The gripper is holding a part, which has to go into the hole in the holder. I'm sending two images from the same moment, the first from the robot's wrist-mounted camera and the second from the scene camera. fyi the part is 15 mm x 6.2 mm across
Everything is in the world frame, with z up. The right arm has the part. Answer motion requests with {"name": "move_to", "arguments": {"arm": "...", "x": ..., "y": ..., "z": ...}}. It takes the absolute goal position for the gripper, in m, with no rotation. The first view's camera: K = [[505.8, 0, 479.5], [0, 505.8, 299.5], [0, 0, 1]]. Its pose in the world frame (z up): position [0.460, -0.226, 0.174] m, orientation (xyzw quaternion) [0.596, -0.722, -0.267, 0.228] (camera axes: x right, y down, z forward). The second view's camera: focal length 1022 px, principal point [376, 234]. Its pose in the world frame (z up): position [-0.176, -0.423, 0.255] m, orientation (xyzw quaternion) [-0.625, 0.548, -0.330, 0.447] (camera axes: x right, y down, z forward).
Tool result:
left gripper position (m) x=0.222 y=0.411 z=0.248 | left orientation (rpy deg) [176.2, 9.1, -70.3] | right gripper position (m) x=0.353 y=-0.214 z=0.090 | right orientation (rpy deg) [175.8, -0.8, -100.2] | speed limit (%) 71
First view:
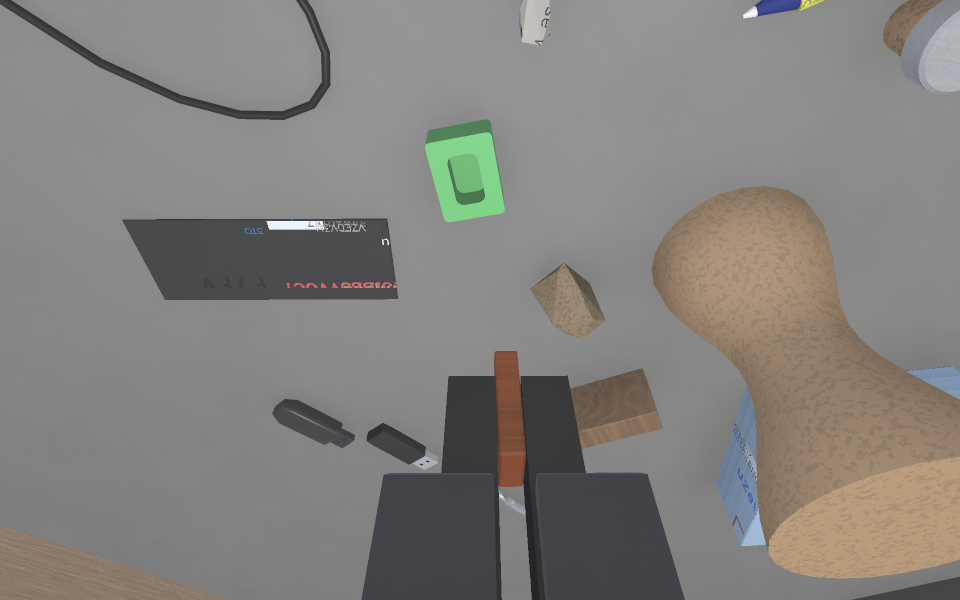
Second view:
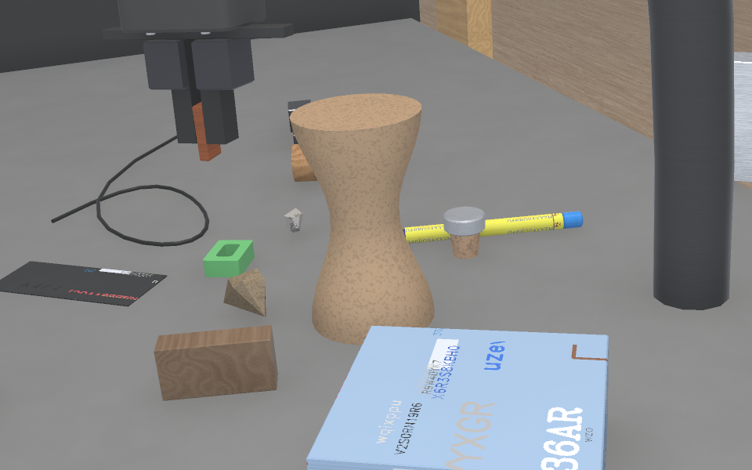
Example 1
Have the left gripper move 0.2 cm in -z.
{"name": "move_to", "arguments": {"arm": "left", "x": 0.222, "y": 0.411, "z": 0.246}}
